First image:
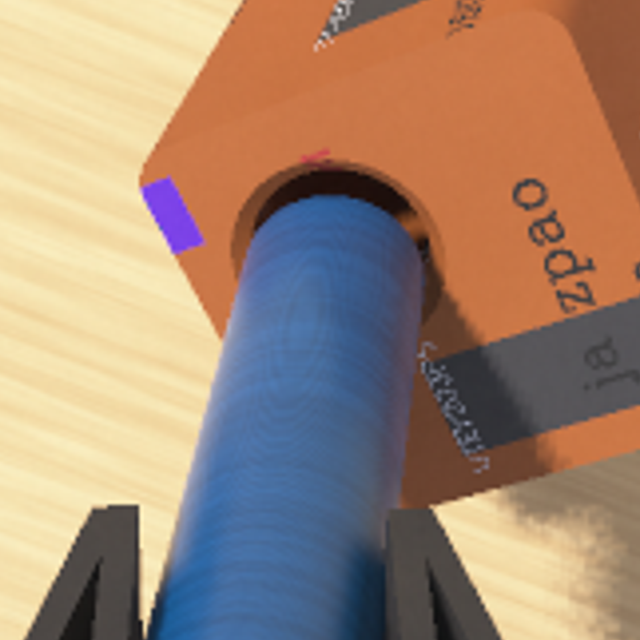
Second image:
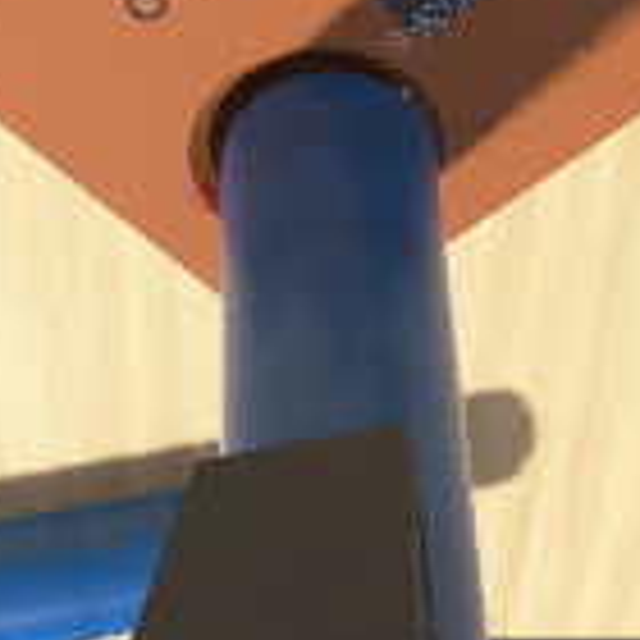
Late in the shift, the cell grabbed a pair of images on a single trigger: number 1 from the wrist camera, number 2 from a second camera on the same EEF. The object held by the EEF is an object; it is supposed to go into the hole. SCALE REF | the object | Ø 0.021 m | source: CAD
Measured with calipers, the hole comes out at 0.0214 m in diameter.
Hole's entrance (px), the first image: (337, 261)
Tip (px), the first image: (333, 278)
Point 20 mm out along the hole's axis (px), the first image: (303, 348)
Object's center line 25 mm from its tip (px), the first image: (311, 394)
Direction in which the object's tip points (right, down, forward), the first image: [0.13, -0.61, 0.78]
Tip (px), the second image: (329, 164)
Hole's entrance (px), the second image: (317, 152)
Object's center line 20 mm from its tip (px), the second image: (335, 289)
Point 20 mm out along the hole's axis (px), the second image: (327, 291)
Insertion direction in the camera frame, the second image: [-0.05, -0.77, 0.64]
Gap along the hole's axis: 2.1 mm
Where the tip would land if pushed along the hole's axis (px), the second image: (328, 150)
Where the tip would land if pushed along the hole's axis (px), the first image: (337, 269)
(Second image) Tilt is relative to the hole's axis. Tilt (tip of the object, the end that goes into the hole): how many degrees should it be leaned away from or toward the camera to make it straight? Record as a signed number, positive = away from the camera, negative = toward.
-5°
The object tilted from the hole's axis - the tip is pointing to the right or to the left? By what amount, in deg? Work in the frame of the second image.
Right, 1 deg
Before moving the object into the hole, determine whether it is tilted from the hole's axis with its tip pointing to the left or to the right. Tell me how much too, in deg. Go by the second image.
Right, 1 deg
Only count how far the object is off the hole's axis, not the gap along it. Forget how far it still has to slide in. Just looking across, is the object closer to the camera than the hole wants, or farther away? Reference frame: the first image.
farther away
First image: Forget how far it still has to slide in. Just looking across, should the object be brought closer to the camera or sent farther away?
closer
